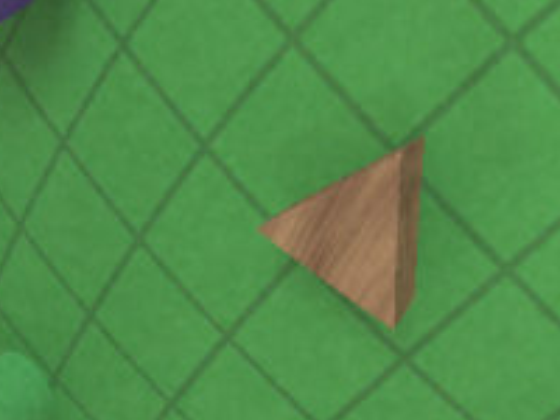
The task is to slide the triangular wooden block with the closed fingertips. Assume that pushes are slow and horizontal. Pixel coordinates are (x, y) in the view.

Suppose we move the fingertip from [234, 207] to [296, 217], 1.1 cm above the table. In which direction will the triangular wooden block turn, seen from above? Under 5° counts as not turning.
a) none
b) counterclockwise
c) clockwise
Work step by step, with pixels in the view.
In the view, it goes mostly right.
The center of mass is at [361, 226].
The push's line passes through the center of mass.
Pushing right, through the center of mass, slides it with almost no turn.
Answer: a
